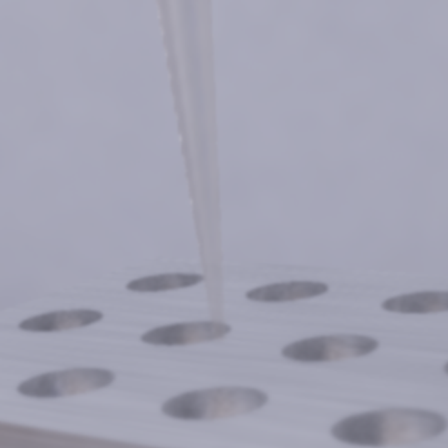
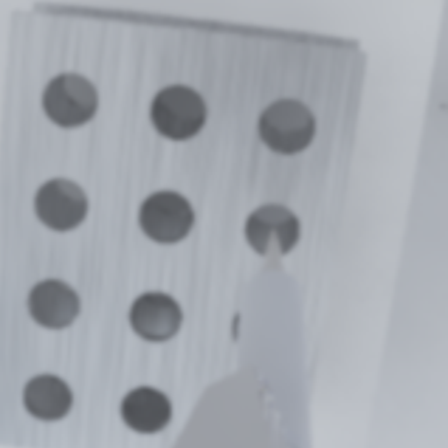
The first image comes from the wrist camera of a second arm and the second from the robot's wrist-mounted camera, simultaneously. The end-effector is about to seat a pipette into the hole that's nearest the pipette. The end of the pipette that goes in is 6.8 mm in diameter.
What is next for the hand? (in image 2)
It's lined up and straight, so slide it straight in.

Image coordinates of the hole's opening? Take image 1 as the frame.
[214, 402]

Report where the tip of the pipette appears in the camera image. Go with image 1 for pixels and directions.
[219, 340]

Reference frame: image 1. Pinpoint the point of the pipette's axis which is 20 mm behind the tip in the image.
[202, 175]

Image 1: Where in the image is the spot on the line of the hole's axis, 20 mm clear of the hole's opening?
[197, 242]

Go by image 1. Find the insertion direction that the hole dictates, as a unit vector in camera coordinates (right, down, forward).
[0.10, 0.96, 0.24]

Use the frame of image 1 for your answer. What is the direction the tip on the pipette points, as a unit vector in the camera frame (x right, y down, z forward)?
[0.10, 0.96, 0.24]

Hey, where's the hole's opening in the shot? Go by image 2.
[272, 230]

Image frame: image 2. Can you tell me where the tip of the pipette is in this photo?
[273, 232]

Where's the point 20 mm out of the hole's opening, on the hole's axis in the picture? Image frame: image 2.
[272, 255]

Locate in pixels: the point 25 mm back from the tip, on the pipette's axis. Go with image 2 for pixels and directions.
[273, 265]

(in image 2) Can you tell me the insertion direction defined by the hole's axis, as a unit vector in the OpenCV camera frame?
[0.00, -0.40, 0.92]

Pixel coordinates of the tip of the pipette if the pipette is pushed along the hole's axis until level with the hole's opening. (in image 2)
[273, 222]

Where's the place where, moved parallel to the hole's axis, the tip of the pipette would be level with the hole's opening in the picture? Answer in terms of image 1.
[226, 404]
